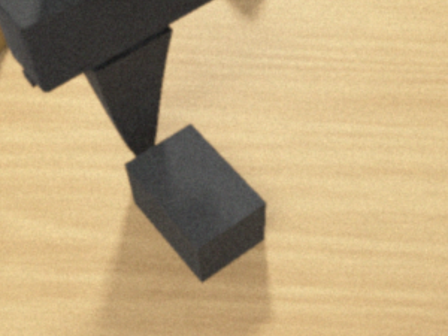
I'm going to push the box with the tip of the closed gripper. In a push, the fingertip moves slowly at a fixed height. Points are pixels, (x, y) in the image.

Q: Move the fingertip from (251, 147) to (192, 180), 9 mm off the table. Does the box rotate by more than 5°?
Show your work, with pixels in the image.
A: In the image, it goes mostly left.
The center of mass is at (196, 202). Projected to the push's height, it's at (197, 213).
The push's line passes above the center of mass.
Pushing left, above the center of mass, turns it counterclockwise.
Answer: Yes
